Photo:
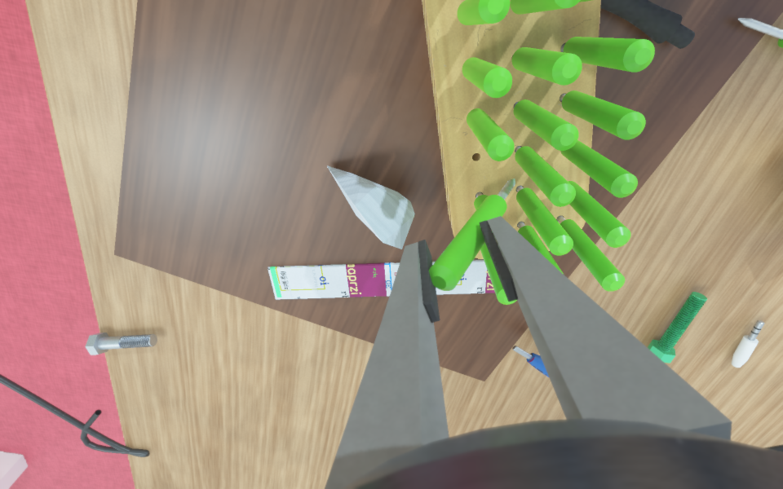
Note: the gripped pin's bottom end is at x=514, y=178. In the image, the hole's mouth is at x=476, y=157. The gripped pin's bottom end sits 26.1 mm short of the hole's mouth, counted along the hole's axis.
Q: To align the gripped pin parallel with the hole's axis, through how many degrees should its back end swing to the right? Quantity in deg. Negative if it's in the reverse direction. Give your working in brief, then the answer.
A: Tip at x=514, y=178
50 mm back along its center line: x=466, y=244
If it were straight, that would be at x=563, y=244
The difference has a component of 89.0 px to the left
At about 3.76 px/mm, that's 89.0 / 3.76 = 23.7 mm
Its back end leans asin(23.7 / 50) = 28° that way, so its tip points to the right
Final answer: 28

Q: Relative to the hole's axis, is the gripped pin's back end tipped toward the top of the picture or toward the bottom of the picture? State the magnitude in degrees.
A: down, 4°

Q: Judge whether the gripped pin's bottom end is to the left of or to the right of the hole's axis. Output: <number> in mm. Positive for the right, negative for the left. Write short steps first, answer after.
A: Tip at x=514, y=178, hole at x=476, y=157
Gap along the axis ≈ 26.1 mm
Pushed straight in, it lands at x=499, y=158
Its miss has a component of 23.0 px to the right
Scale that way ≈ 2.34 px/mm
Offset = 23.0 / 2.34 = 9.8 mm
Final answer: 9.8

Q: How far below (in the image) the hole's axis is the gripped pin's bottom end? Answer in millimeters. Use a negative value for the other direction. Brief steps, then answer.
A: Tip at x=514, y=178, hole at x=476, y=157
Gap along the axis ≈ 26.1 mm
Pushed straight in, it lands at x=499, y=158
Its miss has a component of 1.1 px toward the bottom of the picture
Scale that way ≈ 2.3 px/mm
Offset = 1.1 / 2.3 = 0.5 mm
Final answer: 0.5
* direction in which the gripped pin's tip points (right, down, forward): [0.50, -0.49, 0.72]
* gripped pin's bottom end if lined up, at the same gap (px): x=488, y=177
